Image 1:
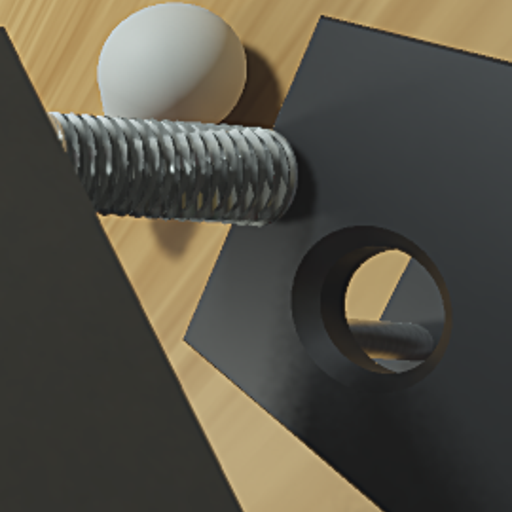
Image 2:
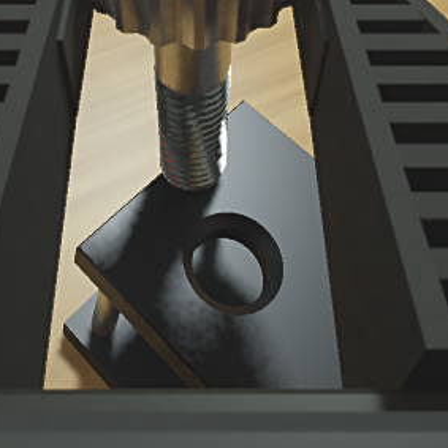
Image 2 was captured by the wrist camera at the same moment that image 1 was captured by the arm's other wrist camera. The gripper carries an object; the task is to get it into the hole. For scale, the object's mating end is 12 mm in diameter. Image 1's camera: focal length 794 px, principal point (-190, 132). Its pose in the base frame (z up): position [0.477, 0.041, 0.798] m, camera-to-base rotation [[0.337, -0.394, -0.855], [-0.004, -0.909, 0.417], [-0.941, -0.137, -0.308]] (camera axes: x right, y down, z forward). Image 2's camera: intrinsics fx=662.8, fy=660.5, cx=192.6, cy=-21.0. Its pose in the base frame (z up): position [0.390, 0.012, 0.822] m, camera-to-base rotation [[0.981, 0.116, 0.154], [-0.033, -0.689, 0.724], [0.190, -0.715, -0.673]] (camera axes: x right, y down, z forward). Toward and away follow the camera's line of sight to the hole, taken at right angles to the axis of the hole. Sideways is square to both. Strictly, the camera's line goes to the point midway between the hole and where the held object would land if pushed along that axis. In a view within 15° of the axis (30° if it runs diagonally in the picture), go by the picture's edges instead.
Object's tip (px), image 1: (264, 177)
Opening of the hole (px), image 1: (363, 307)
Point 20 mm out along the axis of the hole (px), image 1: (214, 292)
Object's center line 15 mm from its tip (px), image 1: (148, 168)
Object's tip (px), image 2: (192, 163)
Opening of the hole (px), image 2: (233, 260)
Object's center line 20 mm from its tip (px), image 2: (192, 96)
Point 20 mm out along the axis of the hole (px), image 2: (265, 201)
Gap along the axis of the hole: 1.2 mm
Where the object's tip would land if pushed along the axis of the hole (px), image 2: (191, 166)
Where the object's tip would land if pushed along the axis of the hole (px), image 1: (271, 178)
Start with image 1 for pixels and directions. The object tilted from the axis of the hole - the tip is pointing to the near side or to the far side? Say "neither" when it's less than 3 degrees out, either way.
Near side
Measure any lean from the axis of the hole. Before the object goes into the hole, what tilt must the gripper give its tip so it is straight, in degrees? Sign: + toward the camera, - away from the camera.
-10°
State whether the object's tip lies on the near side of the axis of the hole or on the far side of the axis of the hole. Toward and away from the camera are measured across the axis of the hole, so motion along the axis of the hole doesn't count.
Far side
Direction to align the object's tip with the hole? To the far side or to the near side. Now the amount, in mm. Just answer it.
12.7 mm to the near side
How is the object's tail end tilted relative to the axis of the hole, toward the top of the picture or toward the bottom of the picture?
Down
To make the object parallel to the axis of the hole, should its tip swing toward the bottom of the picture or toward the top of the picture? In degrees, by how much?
4 degrees down
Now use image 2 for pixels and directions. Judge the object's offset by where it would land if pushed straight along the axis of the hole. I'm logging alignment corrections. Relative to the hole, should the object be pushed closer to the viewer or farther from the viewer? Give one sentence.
It should be pushed closer to the viewer.
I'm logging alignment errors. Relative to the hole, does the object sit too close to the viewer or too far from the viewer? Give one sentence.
It sits too far from the viewer.
